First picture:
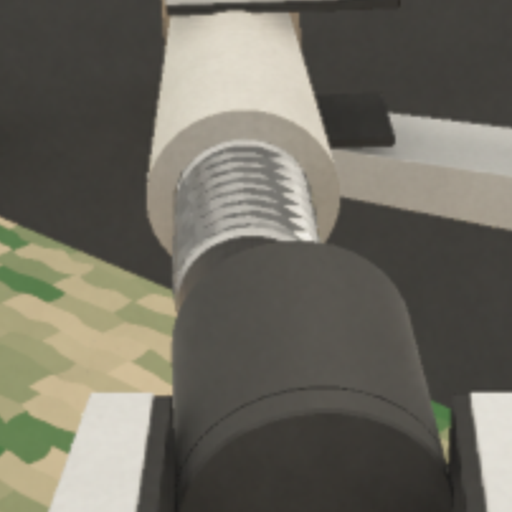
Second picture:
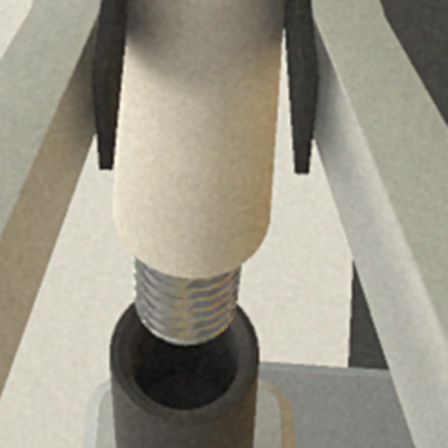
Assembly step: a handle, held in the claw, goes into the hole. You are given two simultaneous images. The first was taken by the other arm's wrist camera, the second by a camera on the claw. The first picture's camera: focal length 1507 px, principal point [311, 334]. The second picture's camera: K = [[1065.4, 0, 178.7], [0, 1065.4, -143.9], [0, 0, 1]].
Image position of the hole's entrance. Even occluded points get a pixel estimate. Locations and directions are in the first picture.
[291, 341]

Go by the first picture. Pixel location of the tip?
[251, 299]

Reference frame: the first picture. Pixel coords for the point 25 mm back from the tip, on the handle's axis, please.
[242, 187]

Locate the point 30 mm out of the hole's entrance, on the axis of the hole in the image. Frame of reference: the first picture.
[270, 191]

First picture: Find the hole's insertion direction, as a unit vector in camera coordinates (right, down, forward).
[0.09, 0.56, -0.82]

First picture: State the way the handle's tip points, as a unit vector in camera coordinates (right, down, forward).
[0.07, 0.53, -0.85]

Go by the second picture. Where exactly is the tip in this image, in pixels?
[185, 297]

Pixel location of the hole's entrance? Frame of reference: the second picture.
[184, 348]

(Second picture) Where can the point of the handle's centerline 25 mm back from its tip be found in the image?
[192, 193]

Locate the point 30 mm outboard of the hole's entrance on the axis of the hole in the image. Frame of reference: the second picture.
[184, 226]

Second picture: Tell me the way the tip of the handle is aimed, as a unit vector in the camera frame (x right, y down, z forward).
[-0.03, 0.81, 0.59]

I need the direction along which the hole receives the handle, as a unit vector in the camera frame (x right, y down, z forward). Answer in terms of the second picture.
[0.00, 0.82, 0.57]

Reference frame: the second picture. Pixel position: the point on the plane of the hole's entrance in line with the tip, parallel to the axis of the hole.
[186, 327]

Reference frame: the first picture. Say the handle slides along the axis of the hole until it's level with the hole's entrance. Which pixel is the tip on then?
[256, 345]

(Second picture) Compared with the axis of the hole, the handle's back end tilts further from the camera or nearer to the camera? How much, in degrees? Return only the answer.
1° nearer

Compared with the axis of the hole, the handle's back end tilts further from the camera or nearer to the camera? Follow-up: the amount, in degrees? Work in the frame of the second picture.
1° nearer

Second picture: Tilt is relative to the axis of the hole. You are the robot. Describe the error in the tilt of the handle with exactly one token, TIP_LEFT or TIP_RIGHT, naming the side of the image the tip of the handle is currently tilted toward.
TIP_LEFT

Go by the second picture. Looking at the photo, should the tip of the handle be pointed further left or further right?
It should be pointed further right.

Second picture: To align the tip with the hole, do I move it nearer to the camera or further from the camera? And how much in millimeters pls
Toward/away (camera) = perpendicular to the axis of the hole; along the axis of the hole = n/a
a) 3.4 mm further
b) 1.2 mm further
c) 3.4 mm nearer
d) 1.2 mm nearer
c

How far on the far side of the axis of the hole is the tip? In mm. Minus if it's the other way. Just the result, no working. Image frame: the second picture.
3.4
